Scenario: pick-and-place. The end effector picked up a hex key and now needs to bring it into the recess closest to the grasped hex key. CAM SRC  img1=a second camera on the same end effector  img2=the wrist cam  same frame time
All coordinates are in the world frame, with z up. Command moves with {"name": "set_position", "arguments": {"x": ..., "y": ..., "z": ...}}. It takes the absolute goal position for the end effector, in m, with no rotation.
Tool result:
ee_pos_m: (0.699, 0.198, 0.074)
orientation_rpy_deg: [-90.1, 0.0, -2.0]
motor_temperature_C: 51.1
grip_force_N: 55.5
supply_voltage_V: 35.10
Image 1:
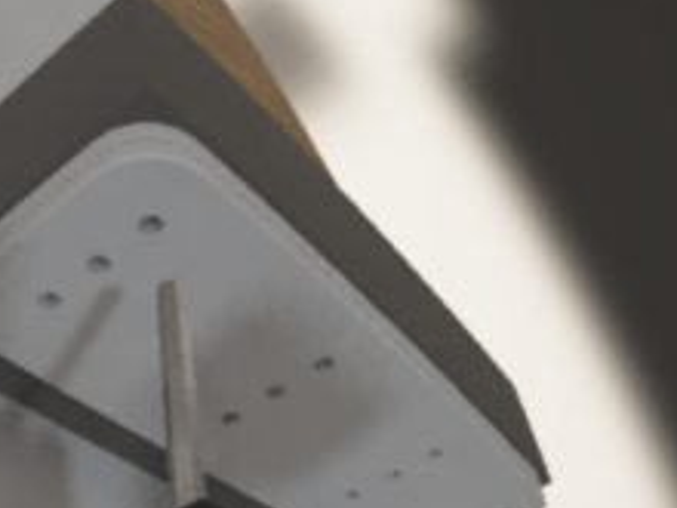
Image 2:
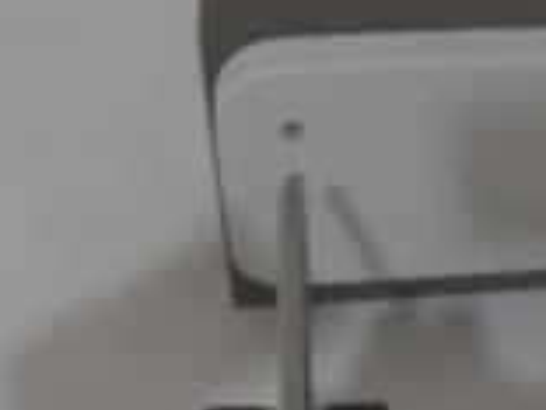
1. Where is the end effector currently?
(0.699, 0.198, 0.074)
